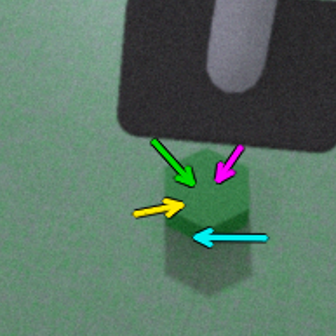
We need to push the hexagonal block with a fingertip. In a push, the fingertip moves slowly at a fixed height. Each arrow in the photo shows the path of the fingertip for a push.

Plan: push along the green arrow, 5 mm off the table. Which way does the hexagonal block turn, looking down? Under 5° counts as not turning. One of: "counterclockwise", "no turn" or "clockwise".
no turn
